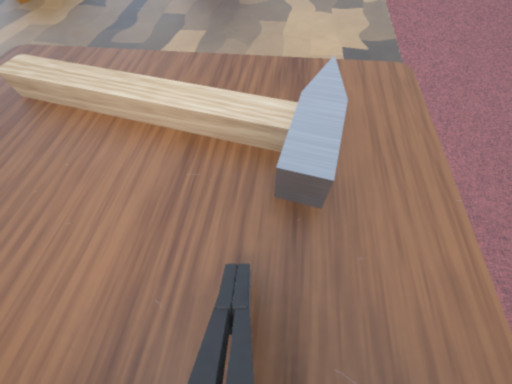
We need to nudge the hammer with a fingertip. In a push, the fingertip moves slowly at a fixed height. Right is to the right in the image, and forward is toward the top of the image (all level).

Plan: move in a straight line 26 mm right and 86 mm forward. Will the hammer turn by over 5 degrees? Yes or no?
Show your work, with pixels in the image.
The push goes from [238, 275] to [285, 131].
In the image, it goes mostly up.
The center of mass is at [290, 127]. Projected to the push's height, it's at [289, 131].
The push's line passes through the center of mass.
Pushing up, through the center of mass, slides it with almost no turn.
Answer: No
